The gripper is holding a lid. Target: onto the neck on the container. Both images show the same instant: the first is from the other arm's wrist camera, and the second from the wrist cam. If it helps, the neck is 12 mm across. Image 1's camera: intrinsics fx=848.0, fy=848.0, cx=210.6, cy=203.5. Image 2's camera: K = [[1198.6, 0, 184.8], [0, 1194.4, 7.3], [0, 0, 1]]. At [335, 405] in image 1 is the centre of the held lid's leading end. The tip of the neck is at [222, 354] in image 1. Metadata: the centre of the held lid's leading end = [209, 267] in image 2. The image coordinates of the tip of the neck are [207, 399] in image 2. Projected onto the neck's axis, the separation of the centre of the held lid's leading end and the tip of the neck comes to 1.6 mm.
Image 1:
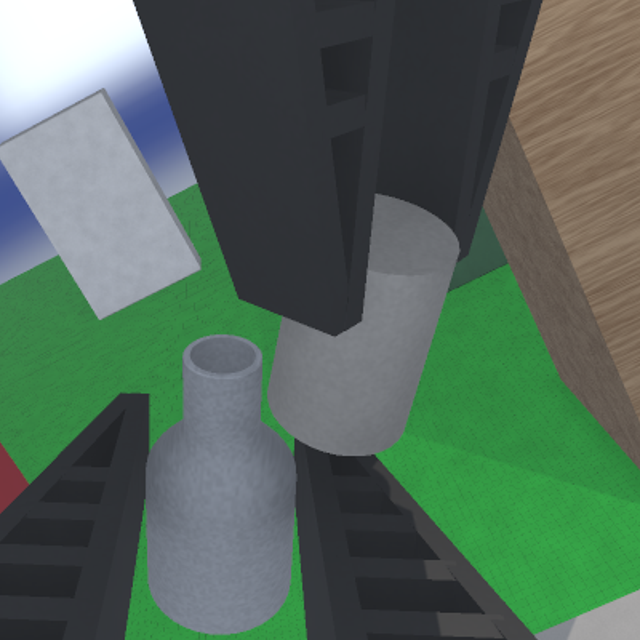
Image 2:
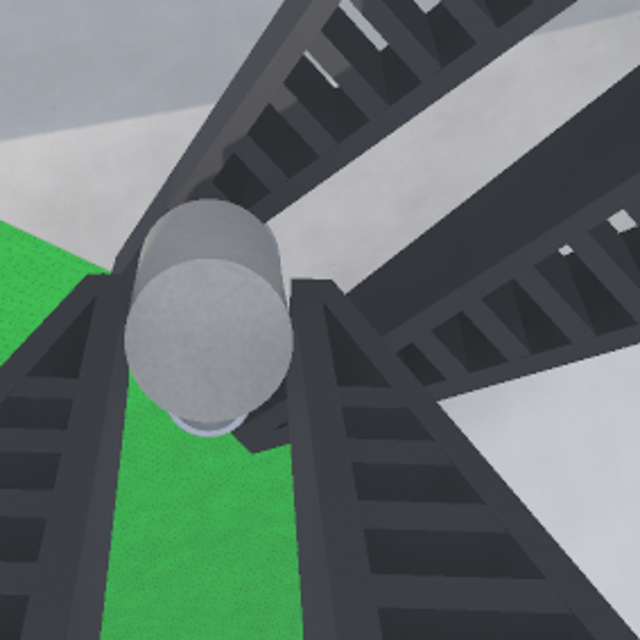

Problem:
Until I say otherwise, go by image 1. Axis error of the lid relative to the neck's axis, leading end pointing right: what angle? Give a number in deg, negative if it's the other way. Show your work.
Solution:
Leading end at [335, 405]
20 mm back along its center line: [367, 282]
If it were straight, that would be at [346, 271]
The difference has a component of 19.6 px right
At about 8.23 px/mm, that's 19.6 / 8.23 = 2.4 mm
Its rear end leans asin(2.4 / 20) = 7° that way, so its leading end points left
So: -7
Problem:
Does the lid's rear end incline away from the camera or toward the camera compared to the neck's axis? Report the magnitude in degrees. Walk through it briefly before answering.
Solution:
Leading end at [335, 405]
20 mm back along its center line: [367, 282]
If it were straight, that would be at [346, 271]
The difference has a component of 7.8 px toward the camera
At about 3.82 px/mm, that's 7.8 / 3.82 = 2.0 mm
Its rear end leans asin(2.0 / 20) = 6° that way, so its leading end points away from the camera
So: Toward, 6 deg
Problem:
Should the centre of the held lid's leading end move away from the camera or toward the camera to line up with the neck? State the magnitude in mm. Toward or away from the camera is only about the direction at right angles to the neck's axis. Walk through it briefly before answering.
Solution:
Image 1: leading end at [335, 405], neck at [222, 354]
Image 2: leading end at [209, 267], neck at [207, 399]
Let g be the gap along the axis, d the offset away from image 1's camera, and s the offset to the right in image 1
s ≈ 16.2 mm
In image 1 it looks -6.4 mm out along the axis: 0.84 g + 0.54 d - 0.04 s = -6.4
In image 2 it looks -0.1 mm across the axis (right is positive): -0.78 d - 0.63 s = -0.1
Solving: g = 1.5 mm, d = -13.0 mm
So: Away, 13.0 mm
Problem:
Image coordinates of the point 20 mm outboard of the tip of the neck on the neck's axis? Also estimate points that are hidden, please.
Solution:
[224, 233]
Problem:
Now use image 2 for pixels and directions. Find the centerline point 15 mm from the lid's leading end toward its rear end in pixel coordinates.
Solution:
[208, 304]
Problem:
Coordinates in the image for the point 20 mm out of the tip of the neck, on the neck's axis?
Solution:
[206, 490]
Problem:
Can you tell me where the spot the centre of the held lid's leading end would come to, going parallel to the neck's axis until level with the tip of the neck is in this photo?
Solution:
[209, 262]
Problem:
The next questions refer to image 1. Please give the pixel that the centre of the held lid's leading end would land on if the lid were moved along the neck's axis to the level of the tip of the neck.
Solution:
[335, 415]
